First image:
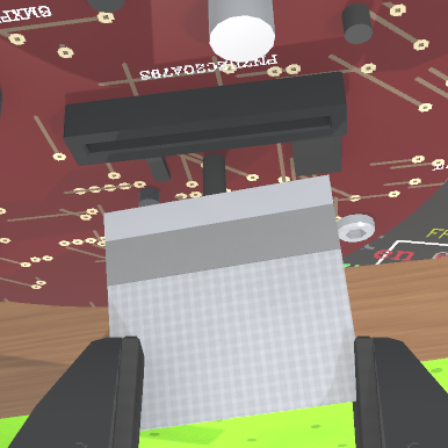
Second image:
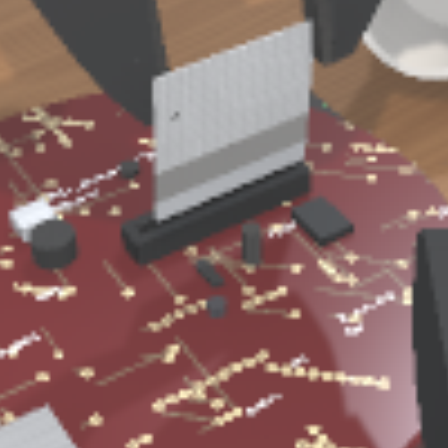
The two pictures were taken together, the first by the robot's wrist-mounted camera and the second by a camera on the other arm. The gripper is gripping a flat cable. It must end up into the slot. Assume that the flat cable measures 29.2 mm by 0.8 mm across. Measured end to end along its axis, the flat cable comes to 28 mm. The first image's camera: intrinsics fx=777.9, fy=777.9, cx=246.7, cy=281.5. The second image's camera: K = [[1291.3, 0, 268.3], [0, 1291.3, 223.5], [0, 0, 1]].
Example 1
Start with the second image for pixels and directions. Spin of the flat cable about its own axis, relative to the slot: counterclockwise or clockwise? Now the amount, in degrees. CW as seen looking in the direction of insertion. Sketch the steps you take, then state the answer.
Across its leading end, its midline runs from (158, 219) to (300, 157)
Matched to the slot, that would run from (156, 216) to (303, 160)
So it's rolled about 3° counterclockwise
Answer: counterclockwise, 3°

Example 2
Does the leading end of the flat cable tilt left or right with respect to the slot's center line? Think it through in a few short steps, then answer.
Leading end at (231, 187)
20 mm back along its center line: (235, 92)
If it were straight, that would be at (224, 88)
The difference has a component of 10.5 px right
At about 6.45 px/mm, that's 10.5 / 6.45 = 1.6 mm
Its tail end leans asin(1.6 / 20) = 5° that way, so its leading end points left
Answer: left

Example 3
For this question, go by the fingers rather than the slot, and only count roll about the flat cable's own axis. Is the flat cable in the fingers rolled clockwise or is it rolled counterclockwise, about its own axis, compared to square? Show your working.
Across its leading end, its midline runs from (158, 219) to (300, 157)
Square in the fingers, that would run from (152, 210) to (307, 165)
So it's rolled about 9° counterclockwise
Answer: counterclockwise

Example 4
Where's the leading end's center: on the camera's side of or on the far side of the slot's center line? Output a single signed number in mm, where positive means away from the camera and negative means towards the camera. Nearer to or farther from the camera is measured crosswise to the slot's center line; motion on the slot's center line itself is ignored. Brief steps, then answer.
The second image: leading end at (231, 187), slot at (217, 196)
The first image: leading end at (214, 195), slot at (206, 136)
Let g be the gap along the axis, d the offset away from the second image's camera, and s the offset to the right in the second image
s ≈ 2.4 mm
In the second image it looks 1.3 mm out along the axis: 0.77 g + 0.64 d = 1.3
In the first image it looks 7.4 mm out along the axis: 0.81 g - 0.55 d + 0.2 s = 7.4
Solving: g = 5.5 mm, d = -4.5 mm
Answer: -4.5

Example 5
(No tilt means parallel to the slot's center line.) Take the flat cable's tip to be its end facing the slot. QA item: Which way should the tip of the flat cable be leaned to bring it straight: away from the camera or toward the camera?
The tip should be leaned 3° toward the camera.

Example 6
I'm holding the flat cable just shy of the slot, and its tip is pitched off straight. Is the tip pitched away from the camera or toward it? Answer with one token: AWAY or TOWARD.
AWAY

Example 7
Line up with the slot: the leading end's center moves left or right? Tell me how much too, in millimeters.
left, 2.4 mm

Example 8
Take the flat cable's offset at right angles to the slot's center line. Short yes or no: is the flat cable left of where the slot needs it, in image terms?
No
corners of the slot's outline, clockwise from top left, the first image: (84, 145), (329, 117), (329, 127), (89, 154)
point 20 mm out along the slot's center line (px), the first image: (211, 281)
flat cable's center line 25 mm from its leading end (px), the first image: (234, 388)
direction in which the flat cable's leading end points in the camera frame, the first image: [-0.11, -0.93, 0.35]
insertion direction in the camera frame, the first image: [-0.05, -0.90, 0.43]
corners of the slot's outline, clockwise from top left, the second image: (136, 226), (289, 161), (295, 167), (142, 233)
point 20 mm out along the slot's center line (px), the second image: (210, 100)
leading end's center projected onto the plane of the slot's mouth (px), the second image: (233, 212)
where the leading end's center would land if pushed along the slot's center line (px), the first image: (213, 159)
